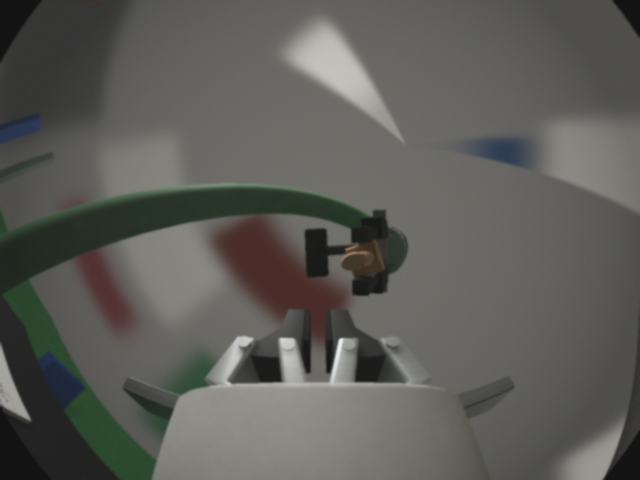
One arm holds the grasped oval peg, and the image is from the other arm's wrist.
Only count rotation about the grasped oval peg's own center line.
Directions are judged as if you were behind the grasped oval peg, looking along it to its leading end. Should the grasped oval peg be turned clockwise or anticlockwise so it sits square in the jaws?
anticlockwise
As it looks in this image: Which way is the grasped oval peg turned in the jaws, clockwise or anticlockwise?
anticlockwise
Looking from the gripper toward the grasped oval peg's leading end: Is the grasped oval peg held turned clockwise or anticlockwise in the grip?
clockwise
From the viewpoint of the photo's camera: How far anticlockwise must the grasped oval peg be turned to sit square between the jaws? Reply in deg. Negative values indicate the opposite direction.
-17
